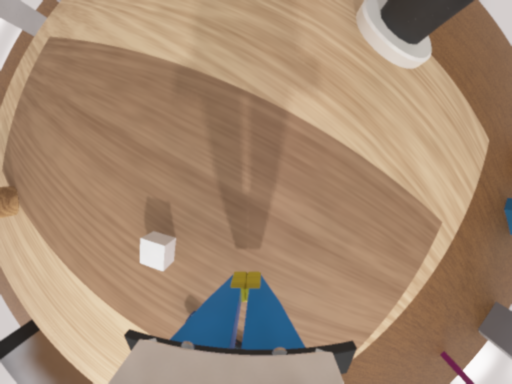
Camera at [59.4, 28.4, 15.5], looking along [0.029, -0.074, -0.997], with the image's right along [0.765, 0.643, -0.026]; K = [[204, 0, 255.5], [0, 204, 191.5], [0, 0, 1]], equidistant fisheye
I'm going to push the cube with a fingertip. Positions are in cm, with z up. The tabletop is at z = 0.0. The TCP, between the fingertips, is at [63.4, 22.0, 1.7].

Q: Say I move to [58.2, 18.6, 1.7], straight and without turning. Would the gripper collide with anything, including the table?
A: Yes

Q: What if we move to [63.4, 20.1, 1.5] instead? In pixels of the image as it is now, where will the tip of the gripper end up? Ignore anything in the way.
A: [232, 291]
